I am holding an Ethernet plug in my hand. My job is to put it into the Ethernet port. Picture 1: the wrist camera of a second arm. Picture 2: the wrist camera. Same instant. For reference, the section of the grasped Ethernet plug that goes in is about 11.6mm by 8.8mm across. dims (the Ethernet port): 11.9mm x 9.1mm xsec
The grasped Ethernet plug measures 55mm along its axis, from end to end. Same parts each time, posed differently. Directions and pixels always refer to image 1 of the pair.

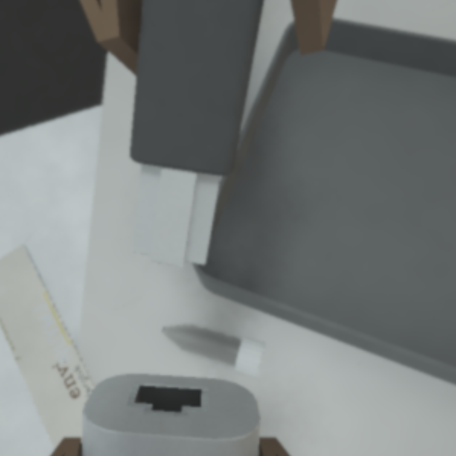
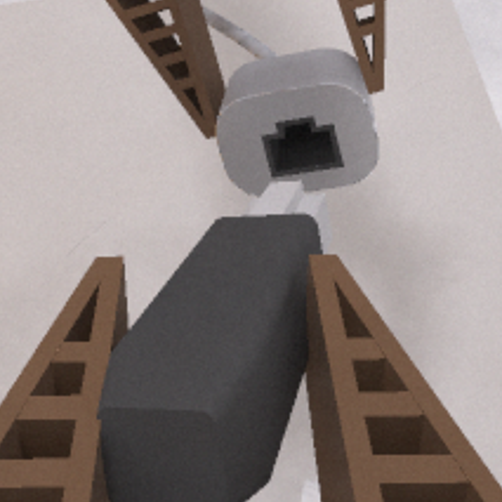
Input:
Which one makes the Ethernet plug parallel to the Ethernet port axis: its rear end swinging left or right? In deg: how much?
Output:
left, 5.7°
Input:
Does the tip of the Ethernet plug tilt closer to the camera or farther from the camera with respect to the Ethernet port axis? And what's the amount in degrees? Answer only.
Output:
farther, 14.3°
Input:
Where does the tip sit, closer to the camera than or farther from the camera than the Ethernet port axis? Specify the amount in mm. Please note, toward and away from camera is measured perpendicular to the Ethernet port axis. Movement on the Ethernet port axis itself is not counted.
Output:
closer, 4.4 mm
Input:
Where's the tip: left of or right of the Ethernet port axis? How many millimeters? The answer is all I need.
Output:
left, 0.3 mm

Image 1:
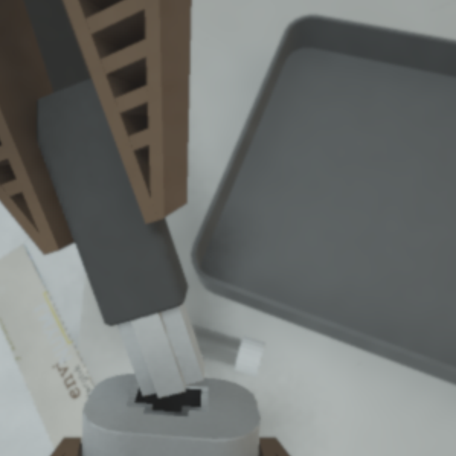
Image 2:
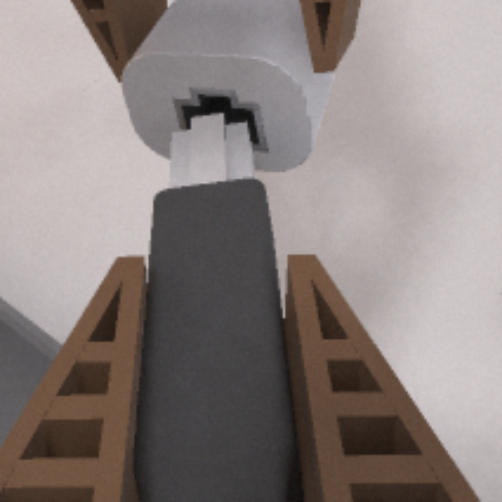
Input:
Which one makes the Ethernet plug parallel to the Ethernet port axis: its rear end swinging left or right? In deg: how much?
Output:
right, 20.0°
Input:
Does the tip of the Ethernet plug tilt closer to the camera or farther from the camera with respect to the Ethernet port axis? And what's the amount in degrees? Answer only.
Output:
closer, 0.9°
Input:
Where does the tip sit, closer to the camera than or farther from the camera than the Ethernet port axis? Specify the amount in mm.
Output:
farther, 1.9 mm
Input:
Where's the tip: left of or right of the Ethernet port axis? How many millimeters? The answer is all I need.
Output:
right, 1.0 mm
